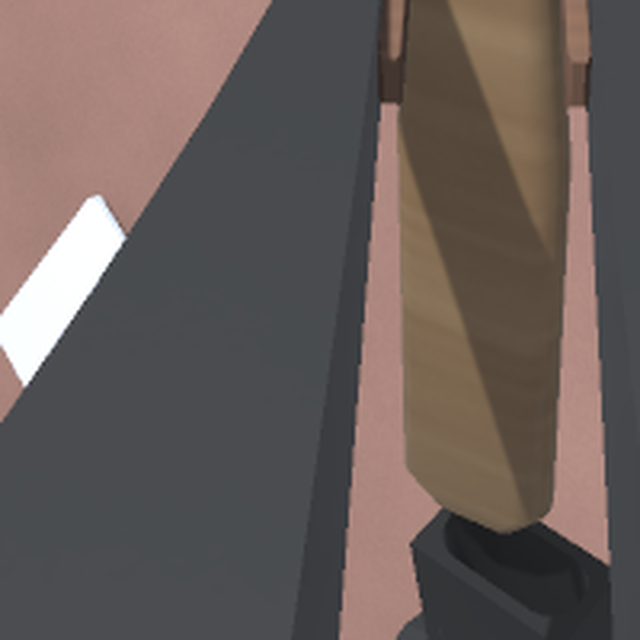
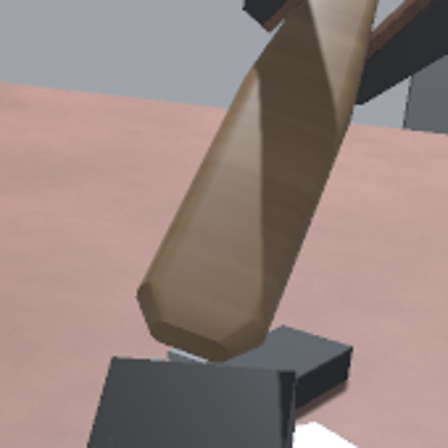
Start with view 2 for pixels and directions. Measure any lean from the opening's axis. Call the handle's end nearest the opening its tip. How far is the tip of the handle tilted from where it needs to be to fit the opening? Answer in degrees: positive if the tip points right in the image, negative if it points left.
-8°

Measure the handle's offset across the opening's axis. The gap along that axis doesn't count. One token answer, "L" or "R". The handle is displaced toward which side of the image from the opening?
L

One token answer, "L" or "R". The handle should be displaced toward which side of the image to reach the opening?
R

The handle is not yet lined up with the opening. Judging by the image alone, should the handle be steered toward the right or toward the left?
Toward the right
